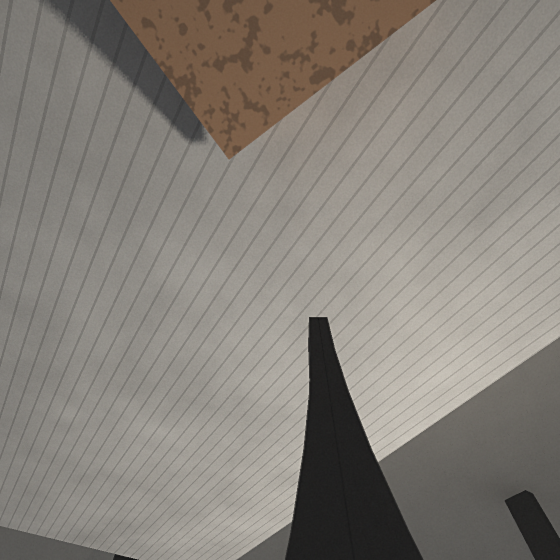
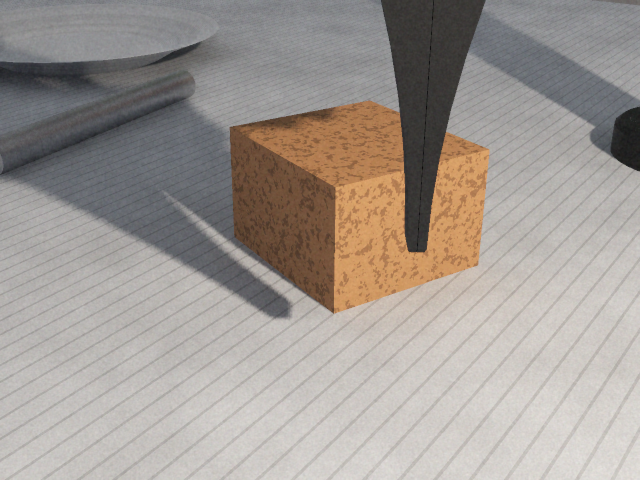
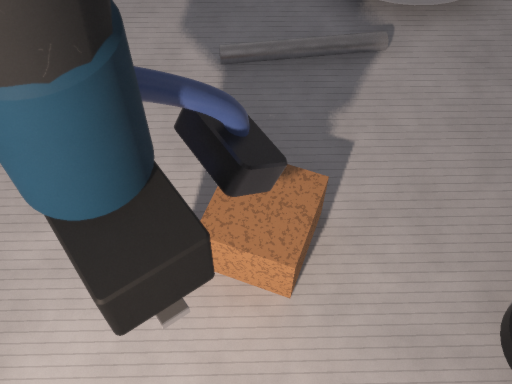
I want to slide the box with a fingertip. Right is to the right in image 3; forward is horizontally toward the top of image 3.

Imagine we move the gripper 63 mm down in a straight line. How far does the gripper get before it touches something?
About 57 mm
